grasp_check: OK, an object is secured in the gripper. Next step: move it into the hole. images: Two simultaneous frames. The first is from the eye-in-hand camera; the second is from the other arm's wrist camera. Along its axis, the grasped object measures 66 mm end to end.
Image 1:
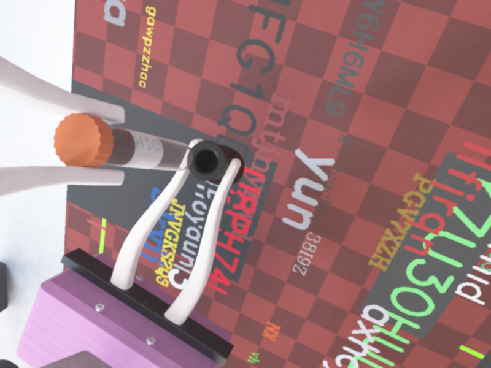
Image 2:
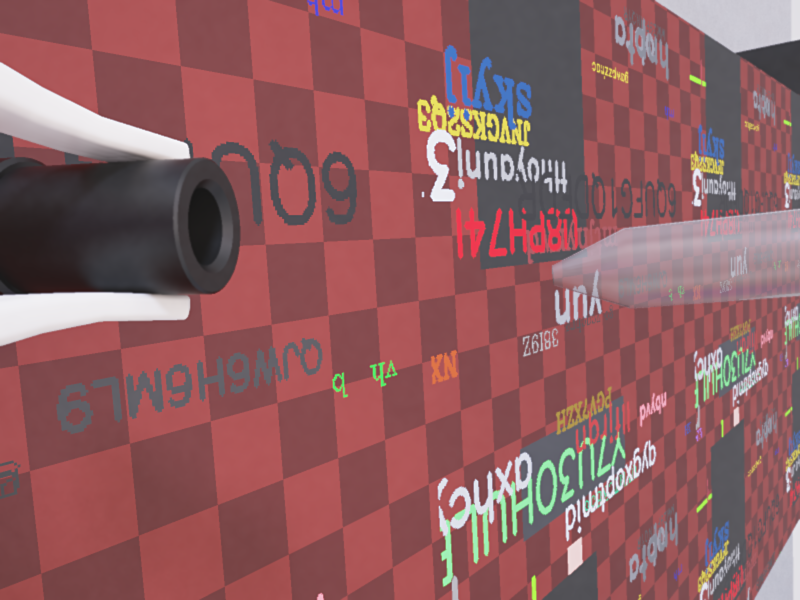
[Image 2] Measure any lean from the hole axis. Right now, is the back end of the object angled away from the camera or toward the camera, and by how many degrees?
Toward the camera, 4 degrees

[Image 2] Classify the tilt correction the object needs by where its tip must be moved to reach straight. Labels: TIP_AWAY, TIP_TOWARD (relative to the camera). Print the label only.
TIP_TOWARD

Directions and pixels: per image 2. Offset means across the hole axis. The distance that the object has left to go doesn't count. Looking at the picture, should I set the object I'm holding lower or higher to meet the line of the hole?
higher

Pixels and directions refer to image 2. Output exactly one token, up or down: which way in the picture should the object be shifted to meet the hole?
up

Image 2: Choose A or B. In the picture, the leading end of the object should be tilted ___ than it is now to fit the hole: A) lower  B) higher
B

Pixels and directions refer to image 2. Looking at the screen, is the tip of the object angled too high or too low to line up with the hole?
Too low
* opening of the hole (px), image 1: [205, 160]
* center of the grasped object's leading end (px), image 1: [189, 158]
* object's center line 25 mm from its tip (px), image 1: [159, 153]
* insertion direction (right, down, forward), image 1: [0.18, 0.01, 0.98]
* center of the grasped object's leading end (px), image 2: [552, 275]
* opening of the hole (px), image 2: [211, 226]
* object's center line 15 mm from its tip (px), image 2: [673, 264]
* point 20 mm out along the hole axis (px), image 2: [341, 222]
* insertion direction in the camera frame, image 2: [-0.98, 0.00, 0.22]
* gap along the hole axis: 49.2 mm
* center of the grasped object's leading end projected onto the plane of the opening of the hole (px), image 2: [214, 279]
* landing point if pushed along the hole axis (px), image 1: [219, 166]

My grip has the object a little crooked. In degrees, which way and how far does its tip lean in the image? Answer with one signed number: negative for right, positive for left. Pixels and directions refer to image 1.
-6°

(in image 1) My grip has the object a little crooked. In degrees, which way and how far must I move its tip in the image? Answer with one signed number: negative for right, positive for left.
6°
